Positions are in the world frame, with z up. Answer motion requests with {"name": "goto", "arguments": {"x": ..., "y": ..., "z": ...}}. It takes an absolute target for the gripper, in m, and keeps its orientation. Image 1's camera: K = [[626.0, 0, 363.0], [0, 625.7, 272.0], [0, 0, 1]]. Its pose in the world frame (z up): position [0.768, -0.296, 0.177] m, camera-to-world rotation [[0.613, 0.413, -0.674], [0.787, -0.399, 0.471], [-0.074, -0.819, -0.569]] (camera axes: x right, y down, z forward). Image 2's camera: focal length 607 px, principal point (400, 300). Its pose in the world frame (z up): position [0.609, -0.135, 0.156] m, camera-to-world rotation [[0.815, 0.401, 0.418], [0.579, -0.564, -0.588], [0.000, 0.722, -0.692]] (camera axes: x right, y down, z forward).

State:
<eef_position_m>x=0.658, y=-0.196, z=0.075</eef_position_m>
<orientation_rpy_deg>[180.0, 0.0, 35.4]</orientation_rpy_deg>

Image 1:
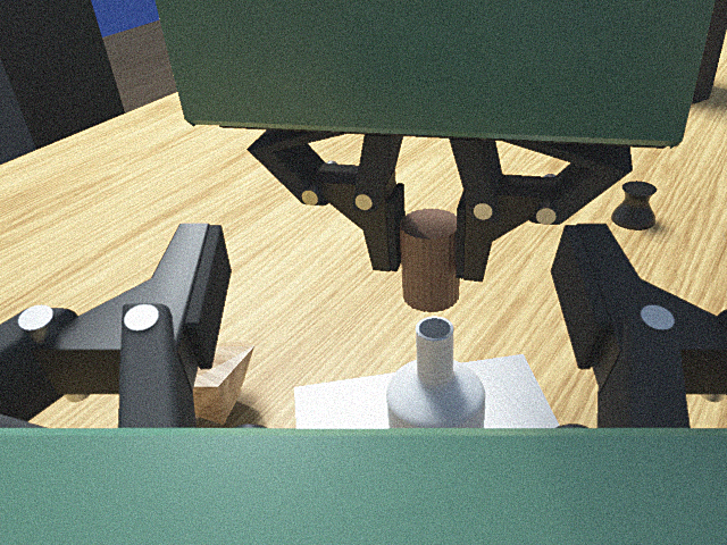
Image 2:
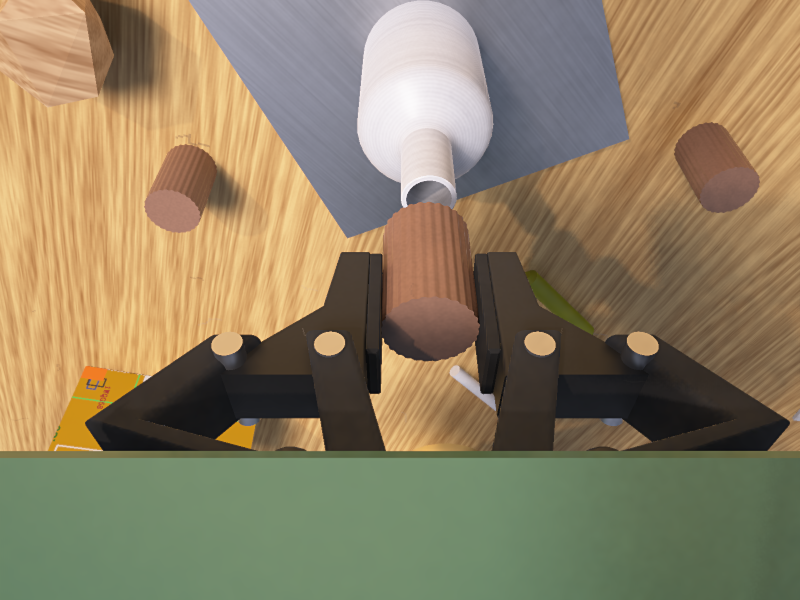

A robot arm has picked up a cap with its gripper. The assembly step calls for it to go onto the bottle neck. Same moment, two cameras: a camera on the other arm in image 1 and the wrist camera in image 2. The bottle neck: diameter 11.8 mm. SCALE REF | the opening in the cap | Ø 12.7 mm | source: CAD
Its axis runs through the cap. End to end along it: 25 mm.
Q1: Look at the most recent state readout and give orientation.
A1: [180.0, 0.0, 35.4]
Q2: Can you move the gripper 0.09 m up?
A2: {"name": "goto", "arguments": {"x": 0.658, "y": -0.196, "z": 0.165}}
